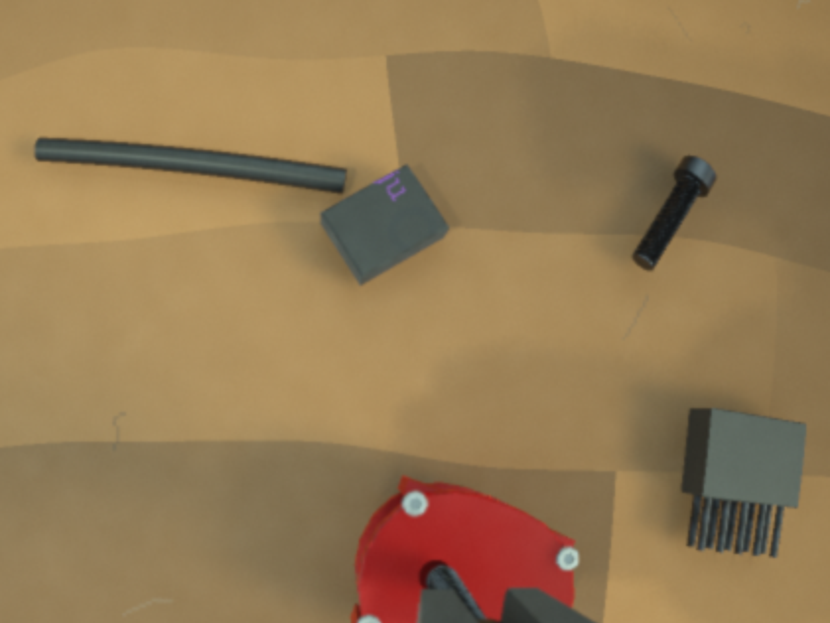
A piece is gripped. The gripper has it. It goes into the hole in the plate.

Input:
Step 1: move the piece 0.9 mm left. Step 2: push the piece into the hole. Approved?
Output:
Not yet. Swing the piece's tail end 7.5 degrees left and 12.5 degrees up in the image, pivoting on its leading end. Then make that move, and slide it straight in.
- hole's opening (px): (435, 576)
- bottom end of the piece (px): (441, 579)
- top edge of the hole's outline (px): (436, 559)
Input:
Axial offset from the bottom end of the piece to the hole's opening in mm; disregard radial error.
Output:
Unclear from nearly end-on: probably 0 to 5 mm. A side view would settle it.
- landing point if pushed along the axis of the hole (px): (440, 577)
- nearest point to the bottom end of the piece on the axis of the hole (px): (437, 579)
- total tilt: 14.7 degrees
